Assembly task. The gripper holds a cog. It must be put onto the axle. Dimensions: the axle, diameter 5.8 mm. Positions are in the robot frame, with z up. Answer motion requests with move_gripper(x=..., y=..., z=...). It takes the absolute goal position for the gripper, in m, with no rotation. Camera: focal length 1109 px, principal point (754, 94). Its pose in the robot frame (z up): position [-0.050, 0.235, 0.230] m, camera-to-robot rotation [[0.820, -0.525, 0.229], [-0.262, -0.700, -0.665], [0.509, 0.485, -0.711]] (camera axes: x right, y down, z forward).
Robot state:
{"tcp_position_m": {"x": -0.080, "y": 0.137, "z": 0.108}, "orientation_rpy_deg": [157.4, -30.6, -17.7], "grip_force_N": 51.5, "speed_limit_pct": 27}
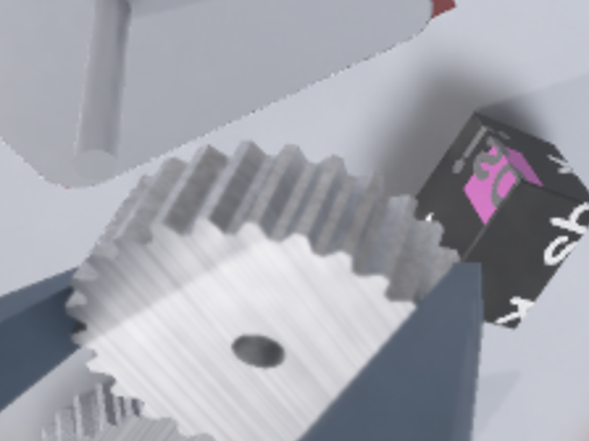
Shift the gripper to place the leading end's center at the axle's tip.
move_gripper(x=-0.101, y=0.142, z=0.067)
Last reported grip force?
51.5 N
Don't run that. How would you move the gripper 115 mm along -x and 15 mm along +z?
move_gripper(x=-0.195, y=0.137, z=0.123)
